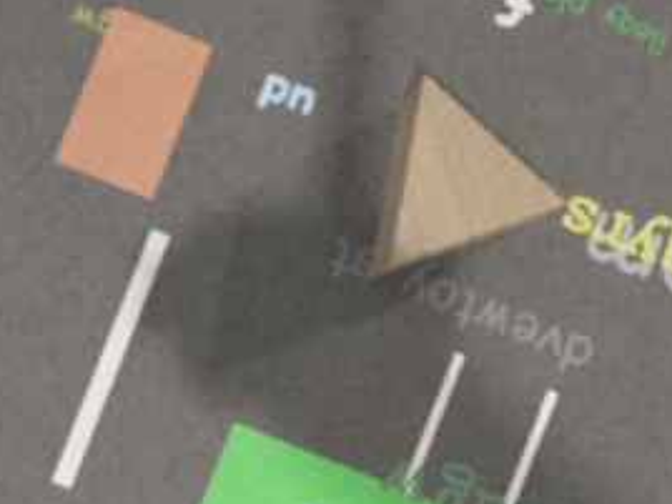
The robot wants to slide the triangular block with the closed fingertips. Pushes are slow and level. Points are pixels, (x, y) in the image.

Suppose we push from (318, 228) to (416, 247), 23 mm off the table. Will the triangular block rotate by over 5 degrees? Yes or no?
Yes
